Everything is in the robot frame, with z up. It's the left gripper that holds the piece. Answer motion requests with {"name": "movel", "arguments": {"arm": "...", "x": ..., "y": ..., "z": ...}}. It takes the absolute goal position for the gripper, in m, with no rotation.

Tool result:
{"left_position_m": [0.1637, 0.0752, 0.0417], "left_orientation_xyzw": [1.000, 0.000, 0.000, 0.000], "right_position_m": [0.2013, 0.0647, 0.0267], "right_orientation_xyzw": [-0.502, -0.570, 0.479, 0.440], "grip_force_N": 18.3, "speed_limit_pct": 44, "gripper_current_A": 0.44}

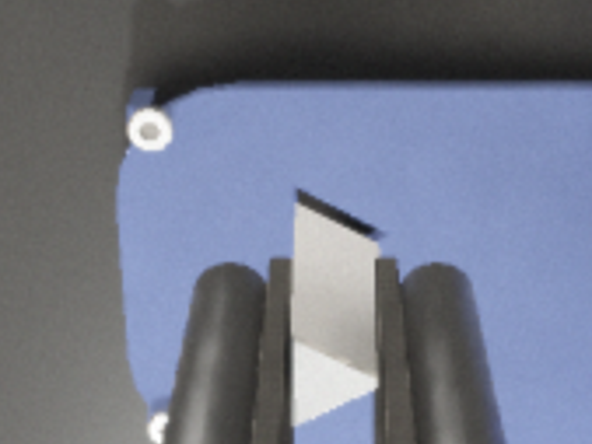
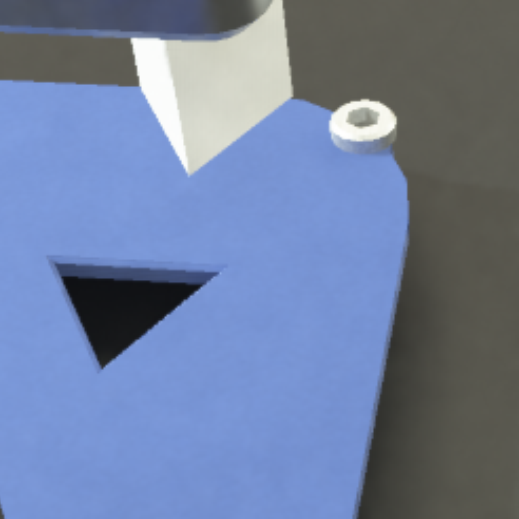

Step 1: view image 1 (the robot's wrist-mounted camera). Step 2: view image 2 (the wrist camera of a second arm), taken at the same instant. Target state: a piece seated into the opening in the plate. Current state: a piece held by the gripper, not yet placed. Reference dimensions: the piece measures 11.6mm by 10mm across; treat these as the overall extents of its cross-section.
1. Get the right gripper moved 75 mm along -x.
{"name": "movel", "arguments": {"arm": "right", "x": 0.1263, "y": 0.0647, "z": 0.0267}}

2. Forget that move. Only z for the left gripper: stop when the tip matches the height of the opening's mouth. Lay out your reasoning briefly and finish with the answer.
Now at [0.1637, 0.0752, 0.0417]
Move by [0.0000, 0.0000, -0.0174]
x: 0.1637 + 0.0000 = 0.1637
y: 0.0752 + 0.0000 = 0.0752
z: 0.0417 - 0.0174 = 0.0243
Final answer: {"name": "movel", "arguments": {"arm": "left", "x": 0.1637, "y": 0.0752, "z": 0.0243}}
